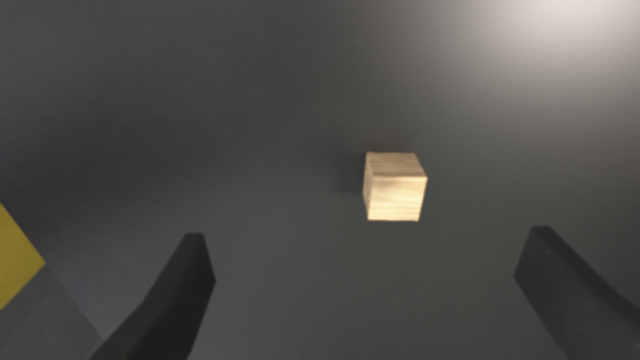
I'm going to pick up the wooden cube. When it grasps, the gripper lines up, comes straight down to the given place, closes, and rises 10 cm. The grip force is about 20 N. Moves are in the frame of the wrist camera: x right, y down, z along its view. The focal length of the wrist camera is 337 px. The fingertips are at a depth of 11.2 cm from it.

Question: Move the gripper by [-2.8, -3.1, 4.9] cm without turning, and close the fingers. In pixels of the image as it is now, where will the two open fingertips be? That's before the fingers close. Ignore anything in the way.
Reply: [186, 169] and [401, 164]

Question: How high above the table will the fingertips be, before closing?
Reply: 1.8 cm

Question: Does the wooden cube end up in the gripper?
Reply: No.

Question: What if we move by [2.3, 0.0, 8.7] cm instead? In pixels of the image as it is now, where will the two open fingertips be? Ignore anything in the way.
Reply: [296, 224] and [471, 221]

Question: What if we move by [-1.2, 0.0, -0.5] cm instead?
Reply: [166, 263] and [491, 257]
